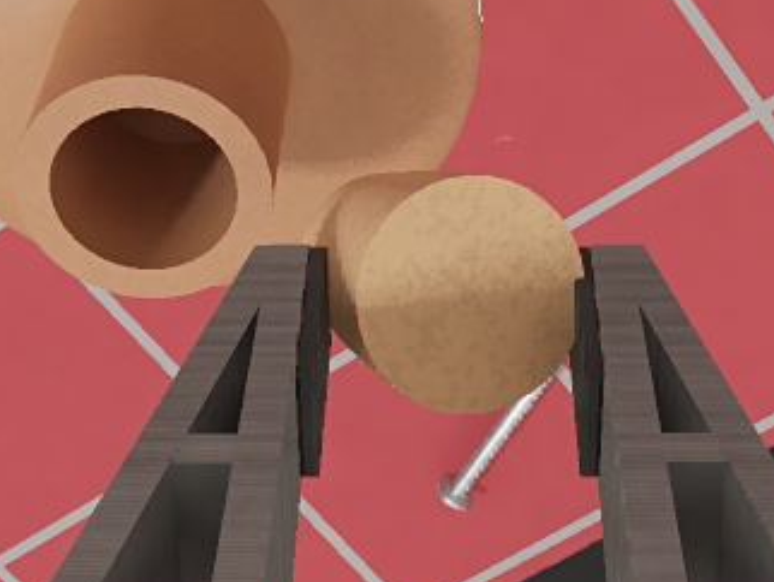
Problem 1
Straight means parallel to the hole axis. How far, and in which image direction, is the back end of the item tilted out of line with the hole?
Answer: 13° to the right
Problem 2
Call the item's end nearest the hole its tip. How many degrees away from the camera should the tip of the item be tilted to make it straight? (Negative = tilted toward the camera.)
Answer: -28°
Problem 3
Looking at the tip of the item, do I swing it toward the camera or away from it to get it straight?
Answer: Toward
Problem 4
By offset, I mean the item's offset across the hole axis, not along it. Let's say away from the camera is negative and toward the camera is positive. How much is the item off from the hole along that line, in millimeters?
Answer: +4.8 mm
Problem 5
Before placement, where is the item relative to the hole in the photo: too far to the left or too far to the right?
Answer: It's too far to the right.
